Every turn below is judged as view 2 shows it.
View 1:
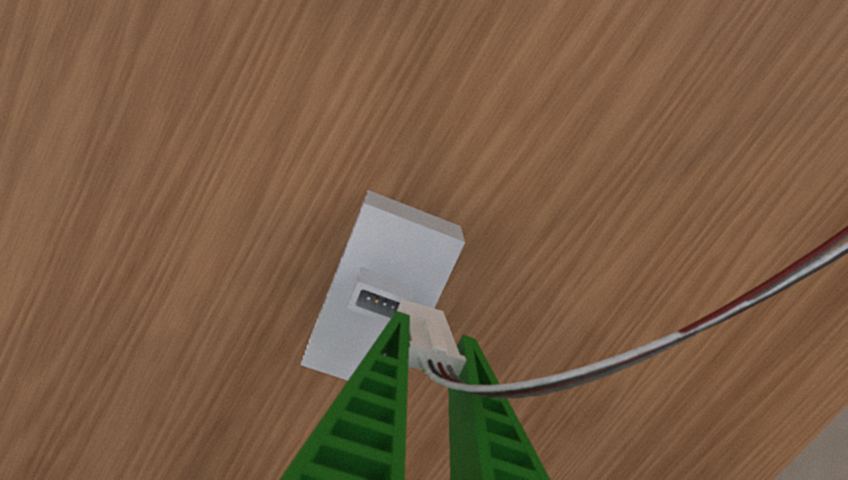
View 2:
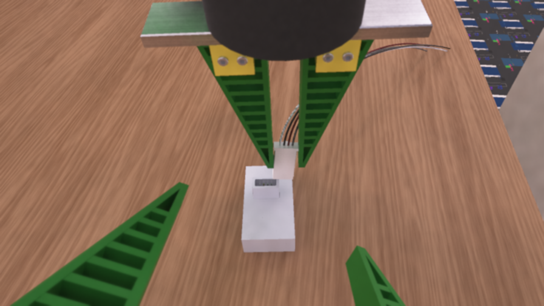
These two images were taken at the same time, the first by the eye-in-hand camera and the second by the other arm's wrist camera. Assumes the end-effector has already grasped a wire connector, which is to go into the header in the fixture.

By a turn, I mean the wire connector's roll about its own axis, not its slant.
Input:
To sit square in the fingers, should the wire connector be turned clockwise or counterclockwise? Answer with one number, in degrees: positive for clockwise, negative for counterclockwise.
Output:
1
